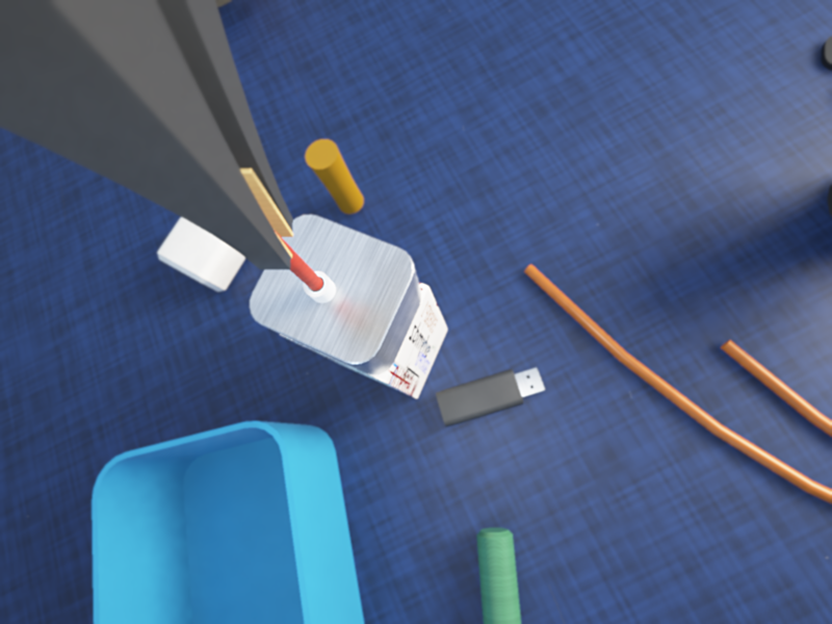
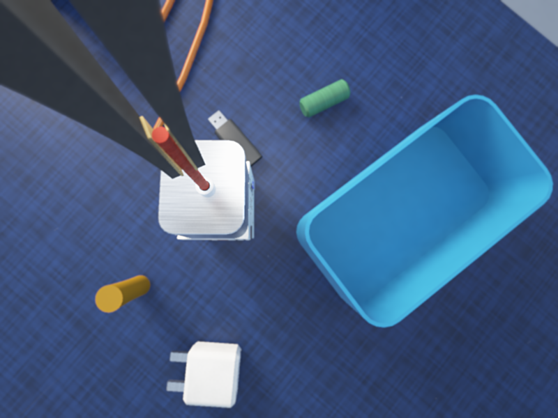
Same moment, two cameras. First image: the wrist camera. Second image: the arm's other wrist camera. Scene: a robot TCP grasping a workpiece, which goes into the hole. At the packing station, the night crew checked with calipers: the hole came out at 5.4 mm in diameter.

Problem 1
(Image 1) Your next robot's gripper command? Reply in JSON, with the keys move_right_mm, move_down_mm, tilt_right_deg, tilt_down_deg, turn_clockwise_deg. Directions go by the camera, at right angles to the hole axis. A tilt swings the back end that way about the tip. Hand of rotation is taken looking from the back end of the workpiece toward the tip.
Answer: {"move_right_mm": 0.0, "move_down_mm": 0.0, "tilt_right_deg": 0, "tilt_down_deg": 0, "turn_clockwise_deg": 0}
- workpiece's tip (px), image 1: [315, 283]
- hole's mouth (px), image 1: [316, 283]
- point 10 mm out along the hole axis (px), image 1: [305, 274]
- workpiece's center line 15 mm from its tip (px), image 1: [299, 268]
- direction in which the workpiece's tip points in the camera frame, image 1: [0.09, 0.23, 0.97]
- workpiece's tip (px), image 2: [204, 185]
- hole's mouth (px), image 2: [204, 185]
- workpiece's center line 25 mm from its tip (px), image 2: [191, 170]
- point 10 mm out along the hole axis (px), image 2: [199, 180]
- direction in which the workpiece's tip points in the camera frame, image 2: [-0.04, 0.15, 0.99]
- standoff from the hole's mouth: 0.2 mm
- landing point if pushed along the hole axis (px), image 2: [204, 185]
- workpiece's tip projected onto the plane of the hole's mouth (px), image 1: [316, 283]
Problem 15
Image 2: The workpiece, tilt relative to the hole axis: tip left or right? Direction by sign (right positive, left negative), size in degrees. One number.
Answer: 0.0
